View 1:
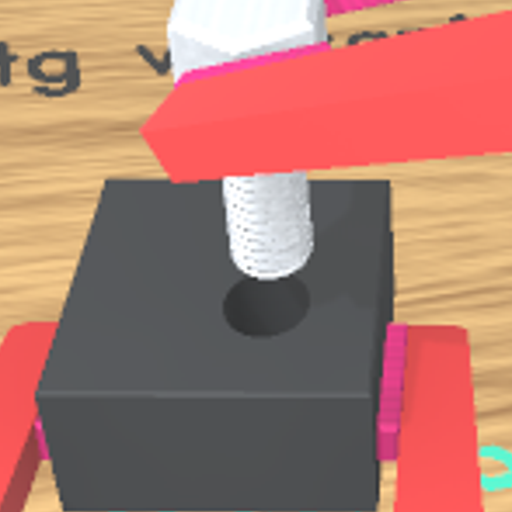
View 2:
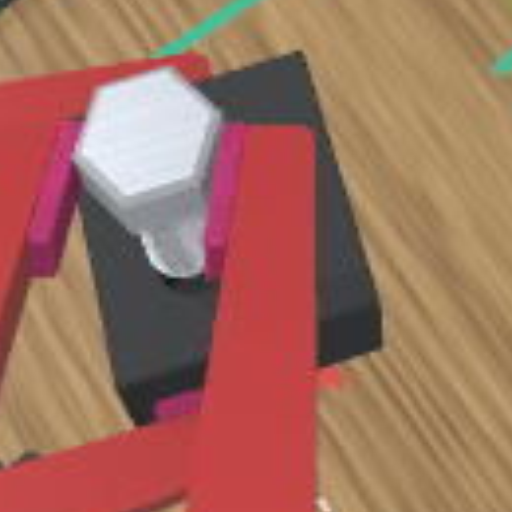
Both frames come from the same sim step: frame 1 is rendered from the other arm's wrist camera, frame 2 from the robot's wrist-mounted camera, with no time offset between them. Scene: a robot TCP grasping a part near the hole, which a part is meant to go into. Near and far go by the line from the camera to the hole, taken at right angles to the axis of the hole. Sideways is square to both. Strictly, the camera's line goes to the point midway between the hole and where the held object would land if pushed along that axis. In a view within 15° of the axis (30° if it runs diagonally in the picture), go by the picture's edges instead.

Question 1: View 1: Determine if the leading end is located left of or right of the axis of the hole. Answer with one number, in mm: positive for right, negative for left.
1.1
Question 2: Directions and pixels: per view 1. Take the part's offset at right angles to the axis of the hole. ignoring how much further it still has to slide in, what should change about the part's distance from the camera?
make it farther
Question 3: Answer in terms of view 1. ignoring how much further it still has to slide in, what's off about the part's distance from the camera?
it's too close
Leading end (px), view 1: [272, 250]
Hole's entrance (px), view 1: [266, 303]
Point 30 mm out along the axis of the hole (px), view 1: [241, 72]
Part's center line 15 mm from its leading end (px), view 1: [260, 134]
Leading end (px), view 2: [183, 242]
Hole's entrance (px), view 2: [193, 255]
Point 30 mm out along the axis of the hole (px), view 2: [159, 154]
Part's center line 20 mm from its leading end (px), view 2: [160, 174]
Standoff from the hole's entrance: 7.9 mm
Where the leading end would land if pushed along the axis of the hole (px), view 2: [191, 266]
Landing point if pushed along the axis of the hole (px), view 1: [278, 306]
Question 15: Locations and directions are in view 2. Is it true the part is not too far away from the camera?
Yes
